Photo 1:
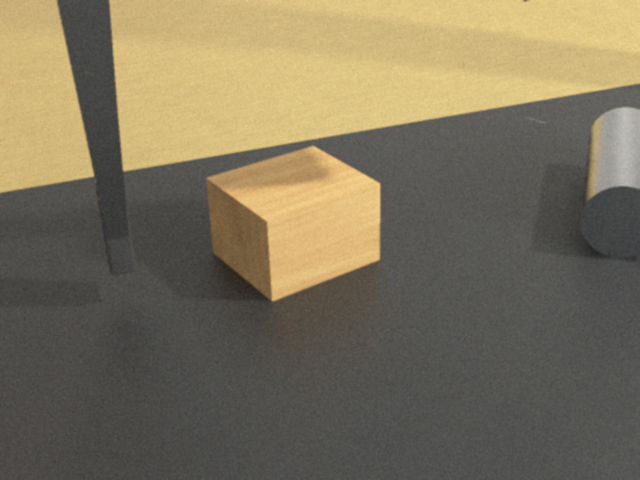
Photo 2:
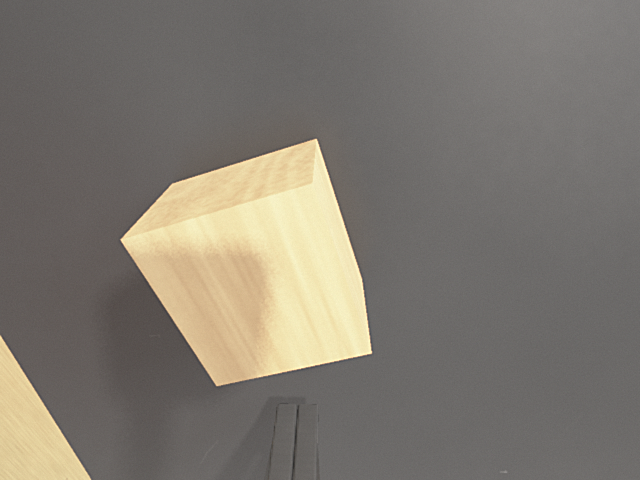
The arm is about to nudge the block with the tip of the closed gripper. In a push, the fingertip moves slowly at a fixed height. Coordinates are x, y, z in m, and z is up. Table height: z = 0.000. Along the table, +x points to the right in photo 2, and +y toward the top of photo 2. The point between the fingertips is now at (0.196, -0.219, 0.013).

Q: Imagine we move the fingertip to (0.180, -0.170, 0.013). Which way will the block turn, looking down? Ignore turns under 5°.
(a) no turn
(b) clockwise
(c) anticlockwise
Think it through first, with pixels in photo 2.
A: The push goes from (298, 411) to (238, 299).
In photo 2, it goes mostly up.
The center of mass is at (266, 263). Projected to the push's height, it's at (267, 257).
The push's line passes left of the center of mass.
Pushing up, left of the center of mass, turns it clockwise.
Answer: b
